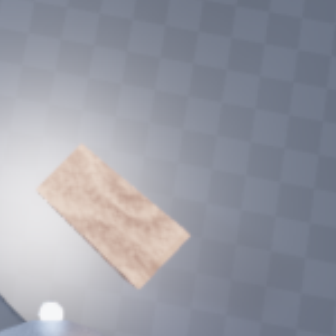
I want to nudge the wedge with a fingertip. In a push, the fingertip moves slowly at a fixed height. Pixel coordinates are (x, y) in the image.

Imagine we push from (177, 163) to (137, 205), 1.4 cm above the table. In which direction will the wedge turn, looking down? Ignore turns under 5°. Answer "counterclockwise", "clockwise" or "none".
none
